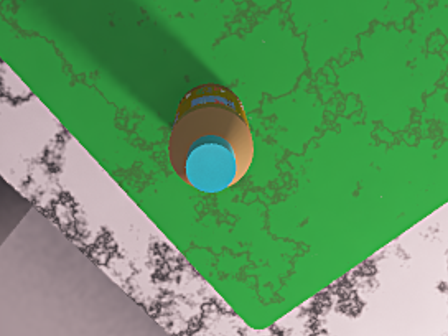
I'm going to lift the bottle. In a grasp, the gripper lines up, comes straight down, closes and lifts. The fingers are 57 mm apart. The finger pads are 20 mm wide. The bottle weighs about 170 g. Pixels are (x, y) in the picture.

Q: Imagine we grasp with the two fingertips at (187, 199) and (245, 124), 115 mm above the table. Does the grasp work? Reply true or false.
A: true
